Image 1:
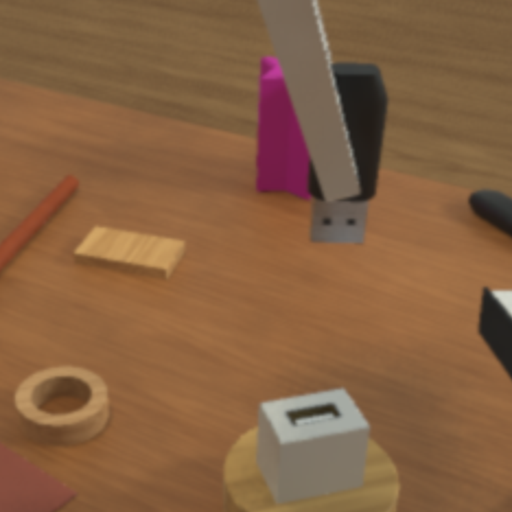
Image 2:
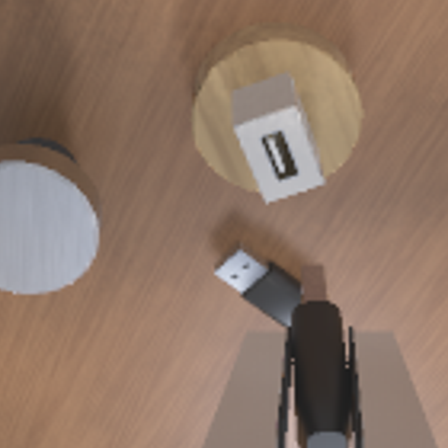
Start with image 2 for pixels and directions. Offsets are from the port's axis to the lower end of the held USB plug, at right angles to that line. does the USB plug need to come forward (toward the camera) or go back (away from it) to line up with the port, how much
forward, 2 mm

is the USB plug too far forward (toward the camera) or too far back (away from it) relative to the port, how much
too far back, 2 mm

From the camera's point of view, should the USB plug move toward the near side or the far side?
Toward the near side.

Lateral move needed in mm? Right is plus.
-3 mm

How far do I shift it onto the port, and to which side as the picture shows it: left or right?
3 mm to the left

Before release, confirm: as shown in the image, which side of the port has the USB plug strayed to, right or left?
Right

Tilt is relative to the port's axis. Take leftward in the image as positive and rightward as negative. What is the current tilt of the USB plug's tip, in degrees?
-2°

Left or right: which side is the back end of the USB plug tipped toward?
Left

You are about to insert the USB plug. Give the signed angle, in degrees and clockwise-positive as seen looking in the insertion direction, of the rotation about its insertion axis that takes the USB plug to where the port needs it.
-17°

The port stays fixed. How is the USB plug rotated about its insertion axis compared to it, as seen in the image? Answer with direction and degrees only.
clockwise 17 degrees
